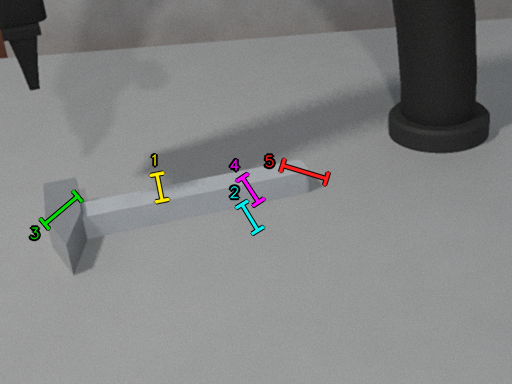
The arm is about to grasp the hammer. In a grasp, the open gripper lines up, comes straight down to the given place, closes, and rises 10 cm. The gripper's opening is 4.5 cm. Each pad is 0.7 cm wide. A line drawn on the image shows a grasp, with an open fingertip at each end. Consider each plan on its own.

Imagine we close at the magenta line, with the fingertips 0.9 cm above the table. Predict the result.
It swings in the fingers, since they grip too far from its center of mass.

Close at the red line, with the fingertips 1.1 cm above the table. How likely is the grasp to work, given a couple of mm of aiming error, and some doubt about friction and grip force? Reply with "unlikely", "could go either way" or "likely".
unlikely
